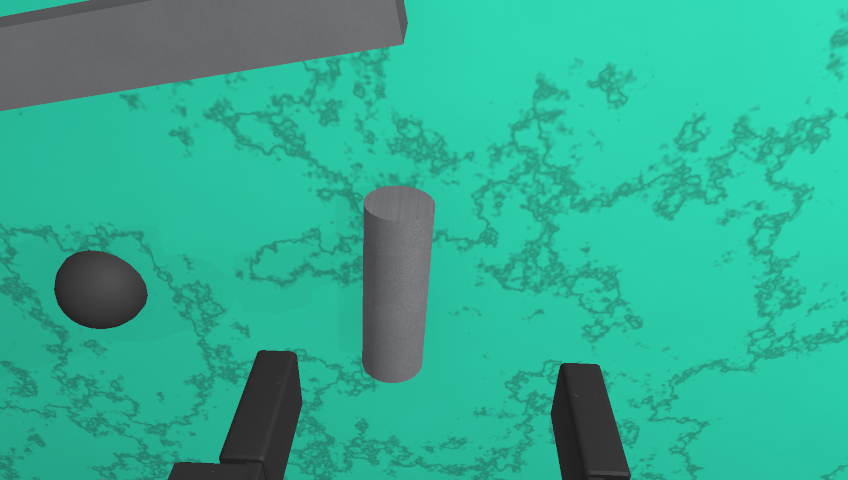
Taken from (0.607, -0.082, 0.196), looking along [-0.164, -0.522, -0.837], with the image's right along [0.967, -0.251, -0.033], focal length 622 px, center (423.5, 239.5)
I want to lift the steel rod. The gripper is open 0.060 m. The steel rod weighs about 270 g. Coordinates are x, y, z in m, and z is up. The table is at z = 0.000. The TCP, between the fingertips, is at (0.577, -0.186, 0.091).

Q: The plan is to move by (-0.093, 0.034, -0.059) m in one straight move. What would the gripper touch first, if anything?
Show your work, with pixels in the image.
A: Path of the gripper's tip: (427, 383) to (113, 214)
Height above the table: 0.091 m to 0.033 m
Nothing is in the way.
Answer: Nothing
